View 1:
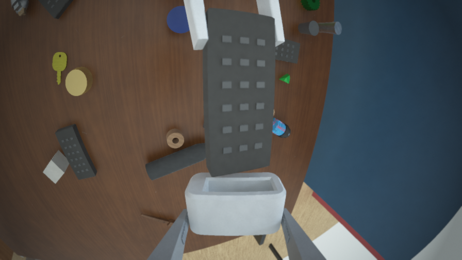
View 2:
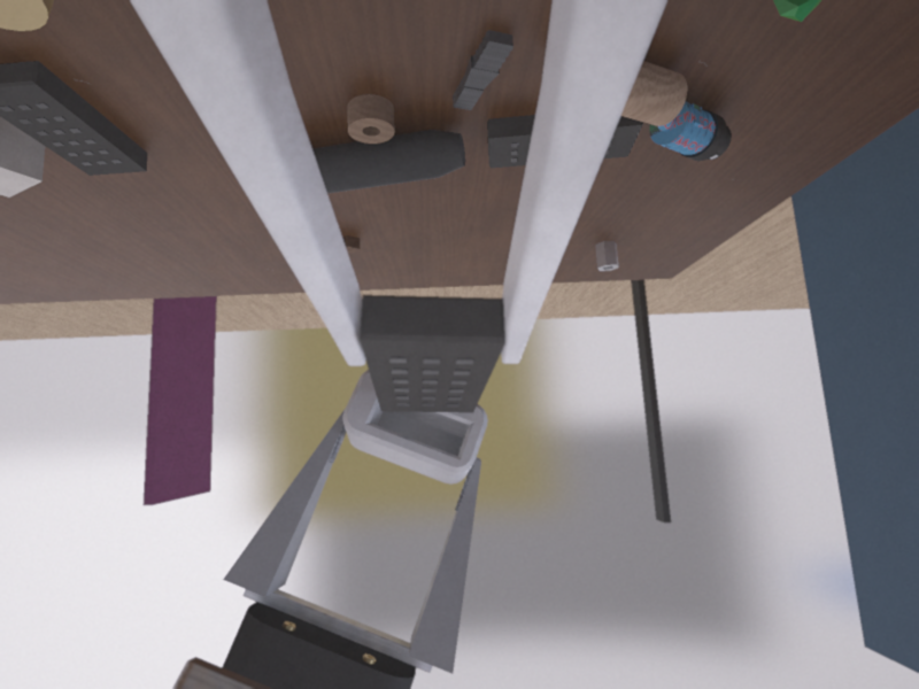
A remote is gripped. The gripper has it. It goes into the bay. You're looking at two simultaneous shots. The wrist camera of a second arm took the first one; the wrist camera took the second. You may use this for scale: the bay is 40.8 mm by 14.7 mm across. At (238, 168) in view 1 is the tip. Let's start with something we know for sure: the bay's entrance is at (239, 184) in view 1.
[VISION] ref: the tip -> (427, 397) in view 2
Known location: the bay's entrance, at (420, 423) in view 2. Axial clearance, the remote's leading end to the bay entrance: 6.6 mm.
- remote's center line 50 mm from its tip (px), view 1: (239, 89)
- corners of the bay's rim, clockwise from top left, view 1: (208, 178), (269, 178), (274, 189), (205, 190)
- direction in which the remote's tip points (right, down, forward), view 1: [0.00, 0.96, 0.28]
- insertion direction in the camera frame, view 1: [0.00, 0.98, 0.20]
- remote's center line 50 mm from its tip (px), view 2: (430, 364)
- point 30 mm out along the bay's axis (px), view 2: (422, 402)
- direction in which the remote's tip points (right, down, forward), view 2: [-0.05, 0.33, 0.94]
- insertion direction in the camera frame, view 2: [-0.08, 0.40, 0.91]
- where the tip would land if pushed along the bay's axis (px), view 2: (426, 402)
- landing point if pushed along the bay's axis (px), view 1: (238, 176)
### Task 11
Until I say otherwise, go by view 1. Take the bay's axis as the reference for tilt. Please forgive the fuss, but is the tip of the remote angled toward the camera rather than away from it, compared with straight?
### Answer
No
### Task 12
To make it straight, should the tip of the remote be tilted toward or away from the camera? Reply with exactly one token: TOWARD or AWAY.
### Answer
TOWARD
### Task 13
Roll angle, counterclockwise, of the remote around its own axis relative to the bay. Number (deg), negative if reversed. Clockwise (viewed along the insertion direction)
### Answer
20
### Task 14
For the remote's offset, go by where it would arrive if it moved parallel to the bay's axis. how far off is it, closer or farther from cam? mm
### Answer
farther, 10 mm
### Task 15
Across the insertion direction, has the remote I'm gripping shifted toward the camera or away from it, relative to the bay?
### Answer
It has shifted away from the camera.
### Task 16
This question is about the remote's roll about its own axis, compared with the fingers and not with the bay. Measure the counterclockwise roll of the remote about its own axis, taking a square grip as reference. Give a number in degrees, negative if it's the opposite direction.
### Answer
-1
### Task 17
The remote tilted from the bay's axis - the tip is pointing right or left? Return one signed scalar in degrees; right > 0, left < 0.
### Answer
0
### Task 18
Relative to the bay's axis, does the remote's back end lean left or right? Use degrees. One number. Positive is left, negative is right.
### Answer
0
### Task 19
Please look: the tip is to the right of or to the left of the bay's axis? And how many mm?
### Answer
left, 1 mm
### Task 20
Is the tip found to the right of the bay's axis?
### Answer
no
